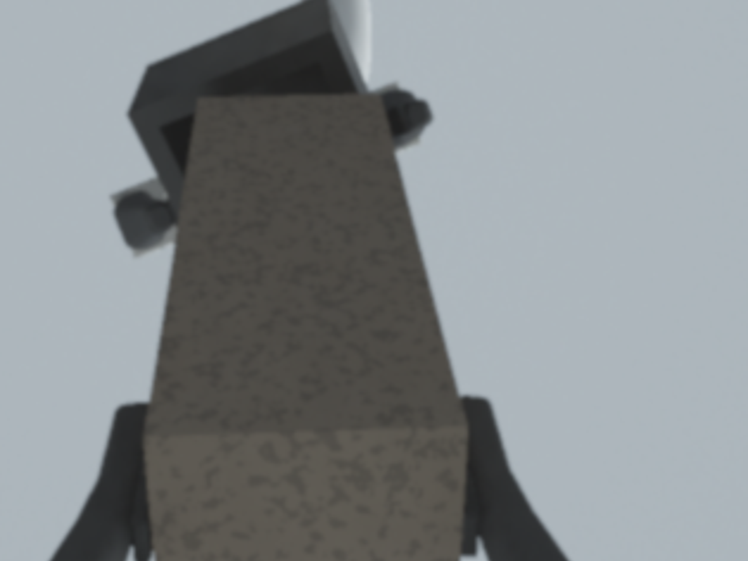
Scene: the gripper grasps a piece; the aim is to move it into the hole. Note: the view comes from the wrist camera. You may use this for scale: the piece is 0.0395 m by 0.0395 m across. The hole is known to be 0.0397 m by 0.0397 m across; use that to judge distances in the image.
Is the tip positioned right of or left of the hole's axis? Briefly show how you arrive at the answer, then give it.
Tip at (291, 179), hole at (272, 169)
Gap along the axis ≈ 10.3 mm
Pushed straight in, it lands at (291, 162)
Its miss has a component of 18.1 px right
Scale that way ≈ 4.3 px/mm
Offset = 18.1 / 4.3 = 4.2 mm
So: Right
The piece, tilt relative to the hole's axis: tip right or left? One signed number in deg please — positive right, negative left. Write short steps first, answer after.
Tip at (291, 179)
50 mm back along its center line: (296, 287)
If it were straight, that would be at (291, 278)
The difference has a component of 5.2 px right
At about 5.42 px/mm, that's 5.2 / 5.42 = 1.0 mm
Its rear end leans asin(1.0 / 50) = 1° that way, so its tip points left
So: -1
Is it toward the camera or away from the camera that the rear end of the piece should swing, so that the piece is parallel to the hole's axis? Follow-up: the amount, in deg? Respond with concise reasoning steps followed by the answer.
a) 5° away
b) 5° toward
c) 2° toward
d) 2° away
Tip at (291, 179)
50 mm back along its center line: (296, 287)
If it were straight, that would be at (291, 278)
The difference has a component of 8.8 px away from the camera
At about 4.86 px/mm, that's 8.8 / 4.86 = 1.8 mm
Its rear end leans asin(1.8 / 50) = 2° that way, so its tip points toward the camera
So: c
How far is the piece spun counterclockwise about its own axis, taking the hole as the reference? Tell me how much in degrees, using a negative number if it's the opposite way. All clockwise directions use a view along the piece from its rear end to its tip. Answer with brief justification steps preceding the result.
Across its tip, its midline runs from (202, 181) to (379, 176)
Matched to the hole, that would run from (210, 210) to (373, 146)
So it's rolled about 22° clockwise
So: -22
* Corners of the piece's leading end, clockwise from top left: (198, 97), (380, 93), (377, 255), (207, 259)
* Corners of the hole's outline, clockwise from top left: (158, 127), (319, 61), (383, 211), (230, 270)
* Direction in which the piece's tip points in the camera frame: [-0.04, -0.42, 0.91]
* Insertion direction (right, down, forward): [-0.03, -0.38, 0.92]
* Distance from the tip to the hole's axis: 4.6 mm
